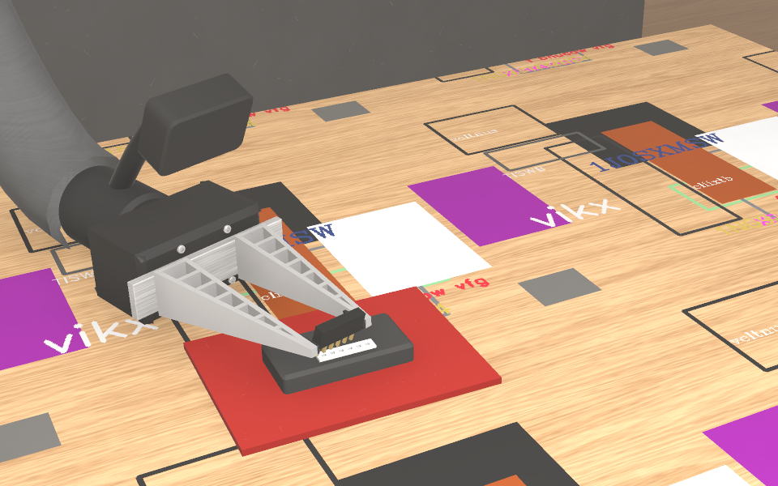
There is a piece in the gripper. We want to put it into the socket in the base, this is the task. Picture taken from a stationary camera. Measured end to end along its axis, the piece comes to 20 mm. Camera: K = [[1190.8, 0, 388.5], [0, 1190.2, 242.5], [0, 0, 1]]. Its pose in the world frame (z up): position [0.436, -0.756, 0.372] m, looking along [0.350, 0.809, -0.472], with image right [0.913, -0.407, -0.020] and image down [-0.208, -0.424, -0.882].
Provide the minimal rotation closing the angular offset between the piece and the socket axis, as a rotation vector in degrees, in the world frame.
[-12, -10, 0]
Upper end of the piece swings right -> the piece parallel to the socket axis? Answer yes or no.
no
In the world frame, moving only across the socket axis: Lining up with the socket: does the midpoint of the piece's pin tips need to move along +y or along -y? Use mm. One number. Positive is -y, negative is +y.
0.7
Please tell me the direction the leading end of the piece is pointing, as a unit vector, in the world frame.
[-0.17, 0.21, -0.96]
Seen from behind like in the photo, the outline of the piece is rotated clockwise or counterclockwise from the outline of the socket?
counterclockwise
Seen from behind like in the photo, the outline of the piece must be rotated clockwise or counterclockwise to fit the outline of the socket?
clockwise
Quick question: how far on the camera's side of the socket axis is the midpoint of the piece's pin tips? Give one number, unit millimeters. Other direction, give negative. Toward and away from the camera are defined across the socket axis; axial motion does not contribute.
1.5
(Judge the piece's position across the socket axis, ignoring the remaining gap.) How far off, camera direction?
1.5 mm too close to the camera.
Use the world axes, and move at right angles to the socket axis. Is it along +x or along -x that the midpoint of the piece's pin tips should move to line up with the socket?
+x
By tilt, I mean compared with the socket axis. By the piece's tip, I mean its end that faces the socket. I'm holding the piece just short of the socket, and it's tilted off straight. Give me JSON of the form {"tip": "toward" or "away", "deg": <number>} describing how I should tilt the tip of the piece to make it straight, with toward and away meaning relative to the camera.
{"tip": "toward", "deg": 8}
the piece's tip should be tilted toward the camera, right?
yes
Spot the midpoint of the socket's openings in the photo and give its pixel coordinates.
[345, 349]
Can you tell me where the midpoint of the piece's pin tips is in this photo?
[333, 347]
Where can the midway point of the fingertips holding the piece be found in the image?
[342, 337]
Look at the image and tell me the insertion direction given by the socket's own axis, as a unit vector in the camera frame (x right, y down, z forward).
[0.02, 0.88, 0.47]
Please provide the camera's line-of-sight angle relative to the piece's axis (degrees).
50 degrees
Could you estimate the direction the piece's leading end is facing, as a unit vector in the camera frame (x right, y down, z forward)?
[-0.22, 0.79, 0.56]
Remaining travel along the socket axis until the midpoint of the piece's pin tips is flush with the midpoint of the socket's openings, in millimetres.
2.7 mm
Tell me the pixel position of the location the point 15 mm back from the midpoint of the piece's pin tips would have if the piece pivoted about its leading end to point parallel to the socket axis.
[332, 323]
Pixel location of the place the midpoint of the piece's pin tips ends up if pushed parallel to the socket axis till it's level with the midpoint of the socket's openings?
[334, 351]
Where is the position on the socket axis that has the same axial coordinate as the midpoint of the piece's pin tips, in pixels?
[345, 344]
